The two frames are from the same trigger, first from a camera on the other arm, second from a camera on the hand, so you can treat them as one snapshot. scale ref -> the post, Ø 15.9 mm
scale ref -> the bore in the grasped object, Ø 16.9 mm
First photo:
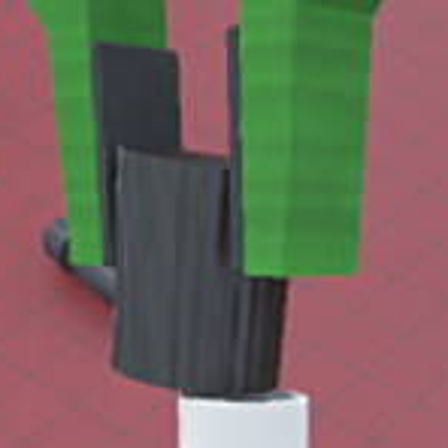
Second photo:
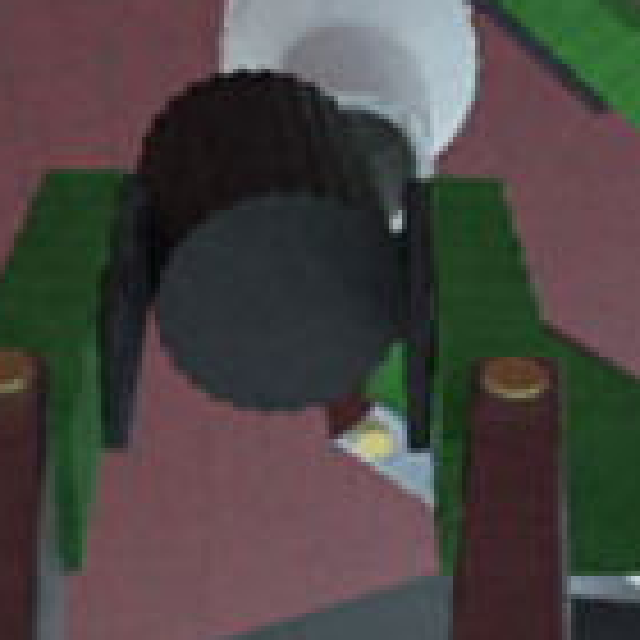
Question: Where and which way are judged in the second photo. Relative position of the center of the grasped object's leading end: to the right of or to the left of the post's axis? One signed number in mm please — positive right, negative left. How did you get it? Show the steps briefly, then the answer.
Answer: Leading end at (251, 173), post at (350, 170)
Gap along the axis ≈ 1.7 mm
Pushed straight on, it lands at (252, 164)
Its miss has a component of 98.2 px left
Scale that way ≈ 10.6 px/mm
Offset = 98.2 / 10.6 = 9.3 mm
=> -9.3
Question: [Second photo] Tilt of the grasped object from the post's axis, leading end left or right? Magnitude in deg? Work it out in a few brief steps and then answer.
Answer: Leading end at (251, 173)
20 mm back along its center line: (276, 276)
If it were straight, that would be at (242, 280)
The difference has a component of 34.2 px right
At about 11.8 px/mm, that's 34.2 / 11.8 = 2.9 mm
Its rear end leans asin(2.9 / 20) = 8° that way, so its leading end points left
=> Left, 8°
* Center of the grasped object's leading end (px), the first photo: (195, 374)
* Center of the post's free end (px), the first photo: (243, 395)
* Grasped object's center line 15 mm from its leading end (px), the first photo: (204, 250)
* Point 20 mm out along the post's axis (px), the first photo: (238, 220)
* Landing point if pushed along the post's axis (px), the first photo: (196, 388)
